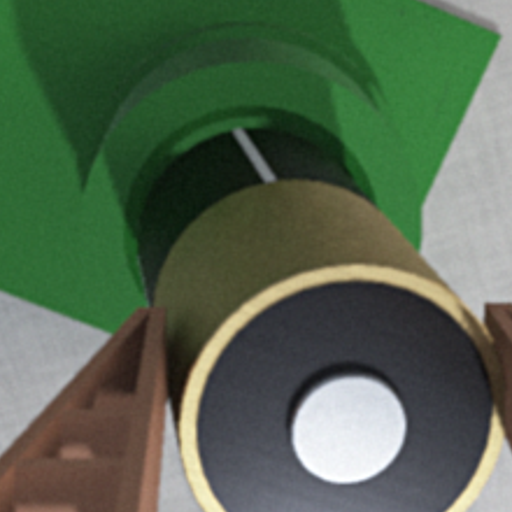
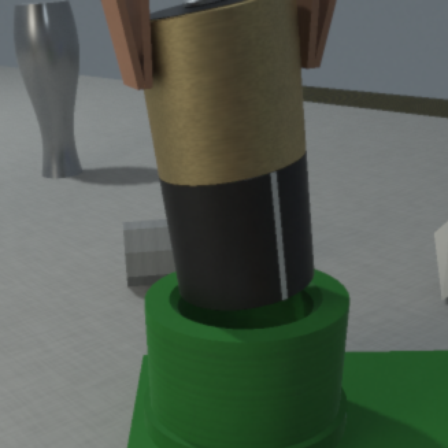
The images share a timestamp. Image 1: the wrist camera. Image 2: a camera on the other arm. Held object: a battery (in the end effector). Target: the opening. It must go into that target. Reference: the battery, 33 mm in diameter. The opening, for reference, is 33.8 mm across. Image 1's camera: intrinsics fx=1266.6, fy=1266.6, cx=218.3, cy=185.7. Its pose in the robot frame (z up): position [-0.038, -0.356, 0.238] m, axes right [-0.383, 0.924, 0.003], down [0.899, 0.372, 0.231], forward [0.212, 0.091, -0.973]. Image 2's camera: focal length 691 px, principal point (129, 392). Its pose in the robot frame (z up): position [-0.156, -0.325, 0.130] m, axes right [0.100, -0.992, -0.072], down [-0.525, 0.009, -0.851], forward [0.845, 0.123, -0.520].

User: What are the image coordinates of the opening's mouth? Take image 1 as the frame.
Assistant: (251, 232)
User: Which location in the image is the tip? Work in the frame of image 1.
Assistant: (251, 239)
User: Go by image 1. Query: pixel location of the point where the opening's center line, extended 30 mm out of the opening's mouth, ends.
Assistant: (258, 296)
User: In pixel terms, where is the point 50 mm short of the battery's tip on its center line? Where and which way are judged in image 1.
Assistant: (323, 379)
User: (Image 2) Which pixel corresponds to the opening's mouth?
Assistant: (244, 295)
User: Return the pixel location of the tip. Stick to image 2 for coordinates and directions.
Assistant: (245, 280)
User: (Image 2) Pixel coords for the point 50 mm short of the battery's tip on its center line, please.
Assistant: (218, 61)
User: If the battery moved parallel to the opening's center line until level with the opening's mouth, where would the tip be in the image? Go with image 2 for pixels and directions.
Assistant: (245, 295)
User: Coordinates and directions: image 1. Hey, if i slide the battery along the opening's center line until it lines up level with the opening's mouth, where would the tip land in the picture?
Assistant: (250, 231)
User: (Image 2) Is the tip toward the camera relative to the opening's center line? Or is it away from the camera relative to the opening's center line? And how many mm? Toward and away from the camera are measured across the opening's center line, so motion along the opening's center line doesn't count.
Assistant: toward, 0.1 mm
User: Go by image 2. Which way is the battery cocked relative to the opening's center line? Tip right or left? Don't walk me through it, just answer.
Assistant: right
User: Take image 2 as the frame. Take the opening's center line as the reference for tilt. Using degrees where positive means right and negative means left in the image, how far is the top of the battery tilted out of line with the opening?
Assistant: -7°
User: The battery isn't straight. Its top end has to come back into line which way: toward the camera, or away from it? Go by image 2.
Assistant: away
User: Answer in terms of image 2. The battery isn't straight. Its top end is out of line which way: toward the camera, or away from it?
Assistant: toward
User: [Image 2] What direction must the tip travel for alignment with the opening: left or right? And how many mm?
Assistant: left, 0.2 mm
